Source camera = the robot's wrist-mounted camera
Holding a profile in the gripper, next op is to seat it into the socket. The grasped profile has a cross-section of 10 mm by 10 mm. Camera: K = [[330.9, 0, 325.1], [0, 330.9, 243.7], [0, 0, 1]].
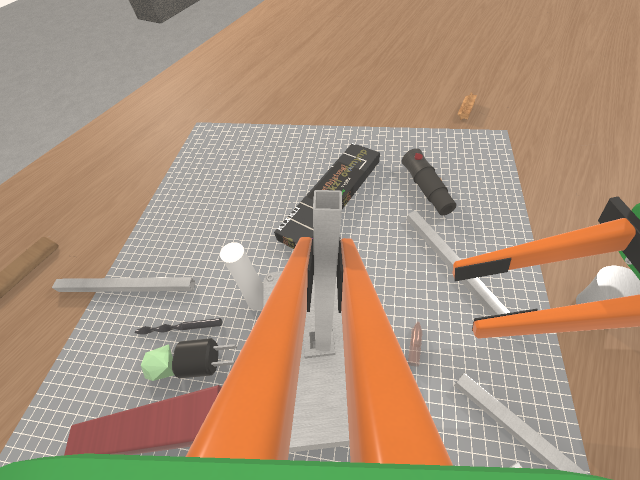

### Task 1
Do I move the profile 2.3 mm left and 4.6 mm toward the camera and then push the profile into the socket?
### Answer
No. That move goes the wrong way. Swing the profile's top 6.3 degrees left, pivoting on its tip. Roll it 6.9 degrees counterclockwise, as seen from its top. Shift the profile 2.3 mm left and 4.6 mm away from the camera. Then guide it straight in.

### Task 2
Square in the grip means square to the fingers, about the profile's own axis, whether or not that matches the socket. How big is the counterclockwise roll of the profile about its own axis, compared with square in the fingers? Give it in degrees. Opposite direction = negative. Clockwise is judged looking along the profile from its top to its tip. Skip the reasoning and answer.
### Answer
0.0
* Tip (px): (323, 343)
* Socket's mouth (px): (318, 339)
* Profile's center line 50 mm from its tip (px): (324, 310)
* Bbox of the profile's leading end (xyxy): [315, 336, 330, 351]
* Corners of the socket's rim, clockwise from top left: (309, 332), (325, 330), (327, 346), (310, 348)
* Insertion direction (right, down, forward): [0.08, 0.57, 0.82]
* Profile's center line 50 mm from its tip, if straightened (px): (315, 314)
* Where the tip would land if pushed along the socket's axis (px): (323, 344)
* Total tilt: 6.4 degrees
